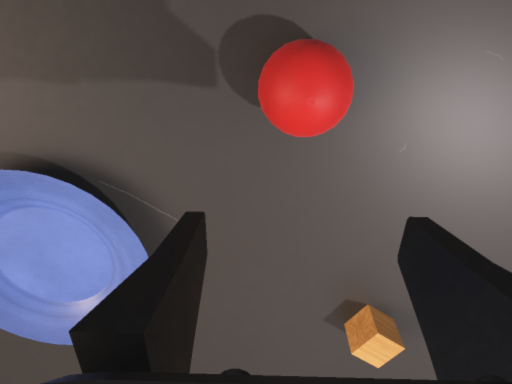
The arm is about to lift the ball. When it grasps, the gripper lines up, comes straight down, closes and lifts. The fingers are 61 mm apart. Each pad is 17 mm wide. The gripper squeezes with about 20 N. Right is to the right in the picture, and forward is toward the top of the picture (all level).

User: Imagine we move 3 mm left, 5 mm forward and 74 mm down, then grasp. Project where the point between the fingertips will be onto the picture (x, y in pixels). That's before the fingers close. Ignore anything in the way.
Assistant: (282, 137)

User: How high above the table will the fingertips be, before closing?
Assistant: 28 mm

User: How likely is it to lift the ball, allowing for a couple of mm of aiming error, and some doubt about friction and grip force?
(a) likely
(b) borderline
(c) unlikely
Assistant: c

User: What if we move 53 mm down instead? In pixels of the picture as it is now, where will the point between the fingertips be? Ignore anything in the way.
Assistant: (292, 165)

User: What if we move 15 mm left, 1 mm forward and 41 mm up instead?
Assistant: (250, 343)

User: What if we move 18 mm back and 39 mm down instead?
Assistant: (292, 216)

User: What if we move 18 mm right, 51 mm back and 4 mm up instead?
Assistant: (345, 355)

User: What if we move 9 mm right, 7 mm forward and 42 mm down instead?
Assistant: (317, 160)

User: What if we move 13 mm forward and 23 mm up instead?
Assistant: (317, 247)

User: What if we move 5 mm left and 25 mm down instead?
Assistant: (284, 195)
